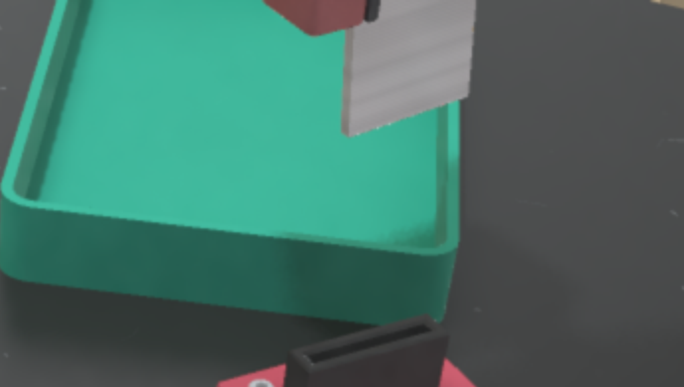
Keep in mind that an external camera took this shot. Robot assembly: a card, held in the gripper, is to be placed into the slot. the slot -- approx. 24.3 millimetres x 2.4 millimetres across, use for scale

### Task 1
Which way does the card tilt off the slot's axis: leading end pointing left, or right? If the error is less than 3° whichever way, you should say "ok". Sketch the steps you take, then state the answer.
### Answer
Leading end at (405, 115)
10 mm back along its center line: (408, 57)
If it were straight, that would be at (414, 58)
The difference has a component of 6.1 px left
At about 6.46 px/mm, that's 6.1 / 6.46 = 0.9 mm
Its back end leans asin(0.9 / 10) = 5° that way, so its leading end points right
Answer: right
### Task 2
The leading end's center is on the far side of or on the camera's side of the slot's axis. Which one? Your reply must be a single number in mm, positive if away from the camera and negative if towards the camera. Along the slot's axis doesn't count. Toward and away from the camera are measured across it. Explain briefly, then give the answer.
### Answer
Leading end at (405, 115), slot at (369, 340)
Gap along the axis ≈ 43.3 mm
Pushed straight in, it lands at (366, 337)
Its miss has a component of 3.3 px away from the camera
Scale that way ≈ 3.36 px/mm
Offset = 3.3 / 3.36 = 1.0 mm
Answer: 1.0
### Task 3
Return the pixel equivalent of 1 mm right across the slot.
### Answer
5.9
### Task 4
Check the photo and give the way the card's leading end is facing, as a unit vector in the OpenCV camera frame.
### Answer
[0.03, 0.80, 0.60]
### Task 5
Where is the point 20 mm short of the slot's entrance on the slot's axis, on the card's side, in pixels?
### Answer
(387, 242)
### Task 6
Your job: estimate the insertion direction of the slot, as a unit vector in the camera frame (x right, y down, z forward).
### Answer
[-0.06, 0.77, 0.63]
